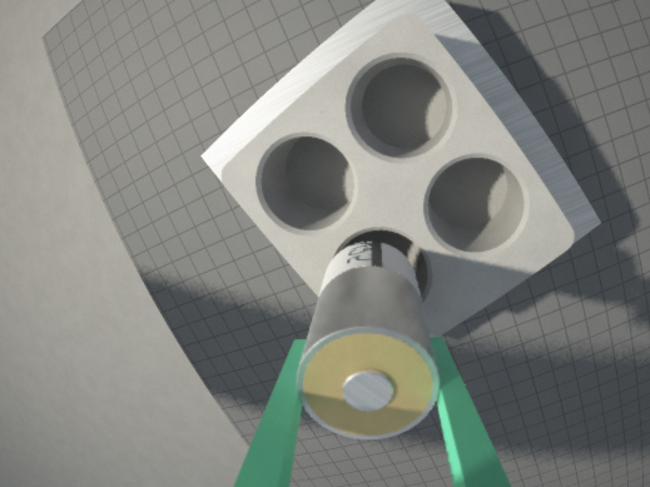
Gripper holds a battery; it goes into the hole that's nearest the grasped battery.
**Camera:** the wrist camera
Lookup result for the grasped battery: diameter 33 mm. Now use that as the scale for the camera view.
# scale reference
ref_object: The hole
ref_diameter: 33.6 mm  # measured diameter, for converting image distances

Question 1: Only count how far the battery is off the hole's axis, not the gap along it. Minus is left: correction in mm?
2.9 mm

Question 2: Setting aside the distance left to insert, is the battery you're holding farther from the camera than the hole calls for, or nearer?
Farther

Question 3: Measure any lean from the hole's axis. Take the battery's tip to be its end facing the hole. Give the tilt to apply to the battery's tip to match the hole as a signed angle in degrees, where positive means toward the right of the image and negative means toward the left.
+5.1°

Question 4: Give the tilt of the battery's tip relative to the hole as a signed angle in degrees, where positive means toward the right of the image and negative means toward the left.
-5.1°

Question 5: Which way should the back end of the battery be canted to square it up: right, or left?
It should be canted left.

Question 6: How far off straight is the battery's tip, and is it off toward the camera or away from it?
2.5°, away from the camera
